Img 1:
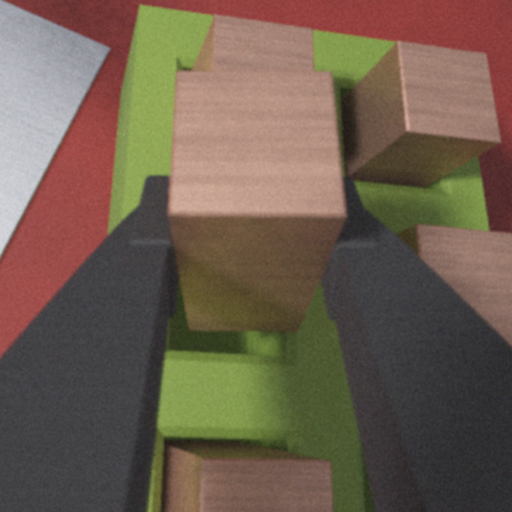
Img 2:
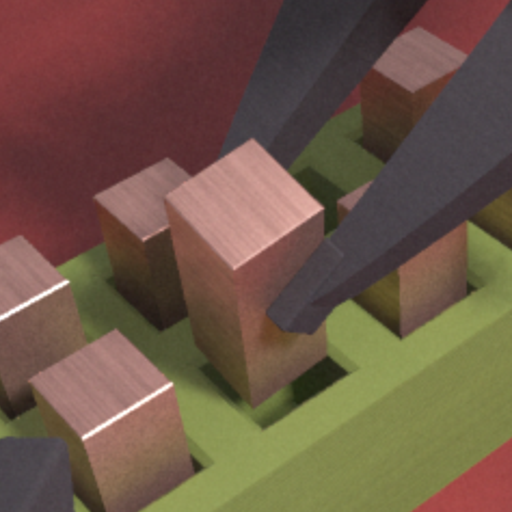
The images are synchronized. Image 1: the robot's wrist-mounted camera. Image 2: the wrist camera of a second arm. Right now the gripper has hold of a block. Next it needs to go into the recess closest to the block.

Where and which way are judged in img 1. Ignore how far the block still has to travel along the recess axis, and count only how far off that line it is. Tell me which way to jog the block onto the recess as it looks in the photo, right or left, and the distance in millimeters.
Left, 1.2 millimeters
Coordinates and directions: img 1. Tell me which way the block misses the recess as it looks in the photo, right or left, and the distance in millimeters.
Right, 1.2 millimeters
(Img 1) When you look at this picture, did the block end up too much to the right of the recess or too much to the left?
right
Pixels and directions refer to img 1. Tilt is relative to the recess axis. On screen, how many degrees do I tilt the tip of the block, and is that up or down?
7°, up
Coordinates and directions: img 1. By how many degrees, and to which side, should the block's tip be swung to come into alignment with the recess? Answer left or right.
13 degrees, left
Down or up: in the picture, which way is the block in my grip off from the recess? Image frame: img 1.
up
